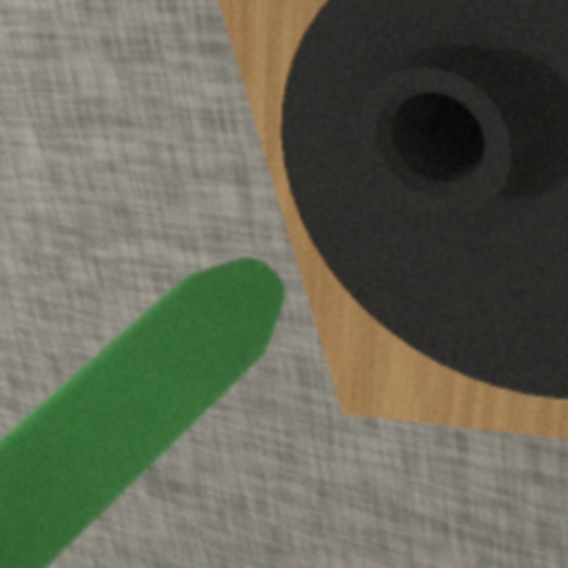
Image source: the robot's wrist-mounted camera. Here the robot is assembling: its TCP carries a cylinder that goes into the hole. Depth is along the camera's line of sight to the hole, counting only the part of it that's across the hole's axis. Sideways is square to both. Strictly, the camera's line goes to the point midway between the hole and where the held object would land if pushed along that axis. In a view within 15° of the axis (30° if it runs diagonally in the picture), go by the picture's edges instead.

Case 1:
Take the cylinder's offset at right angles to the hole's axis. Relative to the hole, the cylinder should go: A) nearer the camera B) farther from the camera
B
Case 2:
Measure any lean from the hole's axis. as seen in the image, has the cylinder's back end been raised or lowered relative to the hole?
it's been lowered.
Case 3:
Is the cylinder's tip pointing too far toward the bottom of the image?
No
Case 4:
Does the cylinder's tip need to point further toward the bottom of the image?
Yes
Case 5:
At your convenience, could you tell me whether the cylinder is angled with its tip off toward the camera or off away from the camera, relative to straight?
Away
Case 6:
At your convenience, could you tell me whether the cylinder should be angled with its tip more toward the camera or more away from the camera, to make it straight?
Toward
